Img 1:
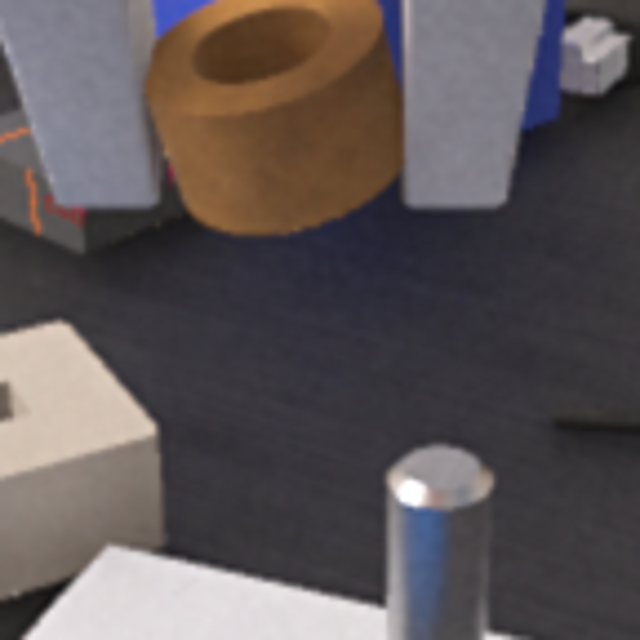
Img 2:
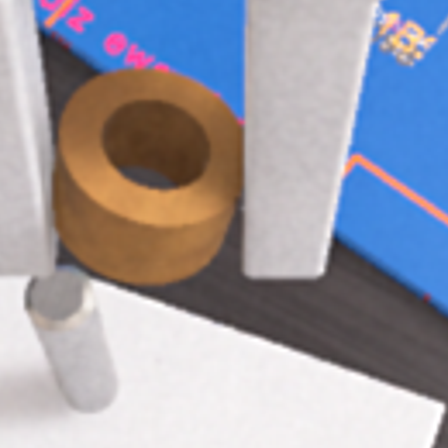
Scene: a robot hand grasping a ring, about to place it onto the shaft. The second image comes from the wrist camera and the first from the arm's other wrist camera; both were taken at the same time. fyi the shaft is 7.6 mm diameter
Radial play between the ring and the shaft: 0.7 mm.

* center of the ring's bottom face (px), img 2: (138, 209)
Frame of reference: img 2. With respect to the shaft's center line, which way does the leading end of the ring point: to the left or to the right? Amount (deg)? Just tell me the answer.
left, 15 deg
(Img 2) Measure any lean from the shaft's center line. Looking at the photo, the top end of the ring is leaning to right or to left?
right
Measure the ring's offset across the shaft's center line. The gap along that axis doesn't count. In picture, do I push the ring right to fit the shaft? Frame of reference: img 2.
No
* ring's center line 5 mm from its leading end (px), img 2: (148, 174)
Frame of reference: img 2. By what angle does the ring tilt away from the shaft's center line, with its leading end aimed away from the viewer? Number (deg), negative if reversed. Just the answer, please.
-7
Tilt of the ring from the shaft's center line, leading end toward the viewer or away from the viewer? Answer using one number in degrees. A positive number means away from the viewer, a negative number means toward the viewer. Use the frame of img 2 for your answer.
-7
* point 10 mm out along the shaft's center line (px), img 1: (444, 346)
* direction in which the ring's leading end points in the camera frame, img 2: [-0.22, 0.41, 0.89]
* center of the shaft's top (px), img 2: (58, 295)
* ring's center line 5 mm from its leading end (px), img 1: (276, 99)
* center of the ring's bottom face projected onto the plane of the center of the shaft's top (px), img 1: (304, 461)
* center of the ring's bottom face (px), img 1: (296, 164)
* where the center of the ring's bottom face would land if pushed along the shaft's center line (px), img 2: (152, 303)
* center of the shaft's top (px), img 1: (440, 467)
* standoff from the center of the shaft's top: 23.0 mm
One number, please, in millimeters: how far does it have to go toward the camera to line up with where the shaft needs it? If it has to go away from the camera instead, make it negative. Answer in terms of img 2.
-3.4 mm
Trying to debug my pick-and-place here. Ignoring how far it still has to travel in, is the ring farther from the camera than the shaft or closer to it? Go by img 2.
Closer
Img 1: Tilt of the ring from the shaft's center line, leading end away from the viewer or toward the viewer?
away
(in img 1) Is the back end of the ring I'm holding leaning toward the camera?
Yes.
